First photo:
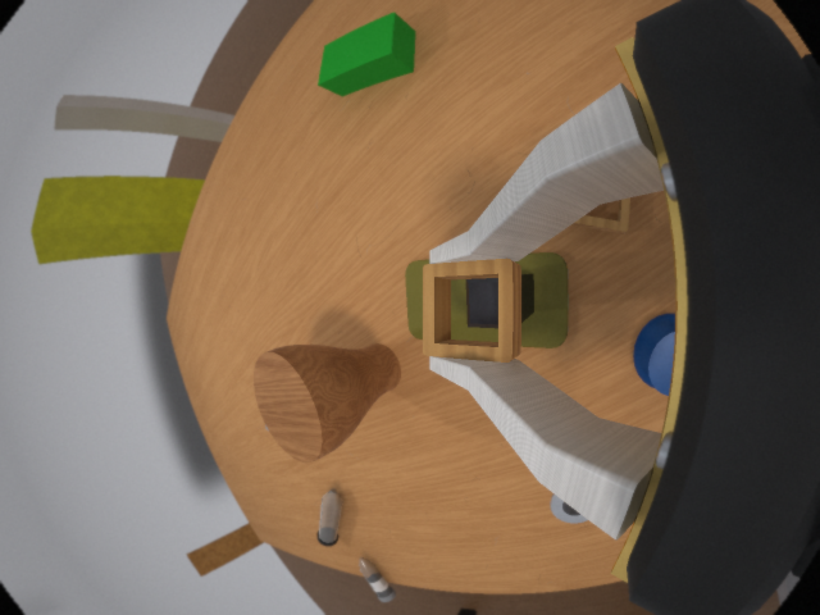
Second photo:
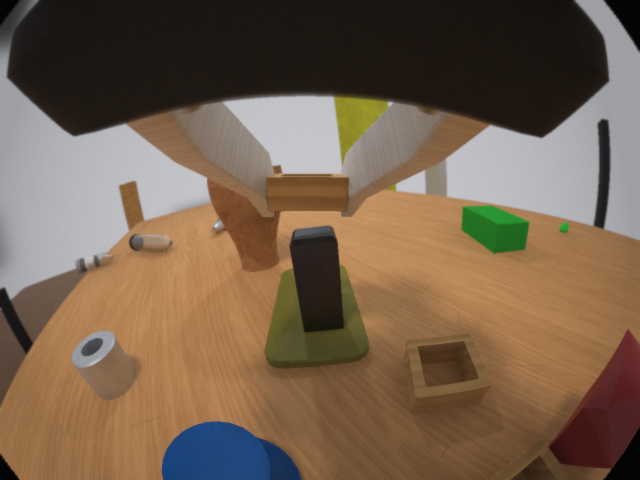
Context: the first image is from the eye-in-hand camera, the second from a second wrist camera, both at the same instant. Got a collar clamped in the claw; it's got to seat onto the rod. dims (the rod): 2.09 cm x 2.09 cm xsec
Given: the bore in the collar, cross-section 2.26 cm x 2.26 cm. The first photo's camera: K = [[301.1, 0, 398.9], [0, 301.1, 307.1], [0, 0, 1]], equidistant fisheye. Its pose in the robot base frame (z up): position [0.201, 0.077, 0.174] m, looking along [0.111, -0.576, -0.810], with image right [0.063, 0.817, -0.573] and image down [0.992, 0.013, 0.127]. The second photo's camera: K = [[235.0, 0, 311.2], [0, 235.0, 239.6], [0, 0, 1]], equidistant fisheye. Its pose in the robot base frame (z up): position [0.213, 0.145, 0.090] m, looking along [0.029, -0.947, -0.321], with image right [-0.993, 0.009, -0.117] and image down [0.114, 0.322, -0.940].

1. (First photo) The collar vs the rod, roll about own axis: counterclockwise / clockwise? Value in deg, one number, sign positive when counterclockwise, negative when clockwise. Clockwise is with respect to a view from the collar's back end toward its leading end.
1
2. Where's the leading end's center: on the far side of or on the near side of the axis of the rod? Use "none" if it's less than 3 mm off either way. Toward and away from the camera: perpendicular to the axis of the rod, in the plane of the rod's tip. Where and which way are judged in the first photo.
none
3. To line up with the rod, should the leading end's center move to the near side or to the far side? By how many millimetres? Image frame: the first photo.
0.5 mm to the far side
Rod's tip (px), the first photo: [488, 303]
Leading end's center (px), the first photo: [479, 309]
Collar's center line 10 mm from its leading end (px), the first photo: [468, 310]
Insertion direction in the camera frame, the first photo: [0.57, -0.13, 0.81]
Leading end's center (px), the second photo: [307, 204]
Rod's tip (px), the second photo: [312, 232]
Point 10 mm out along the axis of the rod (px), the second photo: [310, 211]
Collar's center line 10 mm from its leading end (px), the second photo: [307, 182]
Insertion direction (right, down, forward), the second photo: [0.12, 0.94, 0.32]
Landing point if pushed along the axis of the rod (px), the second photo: [311, 232]
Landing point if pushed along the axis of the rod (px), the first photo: [490, 305]
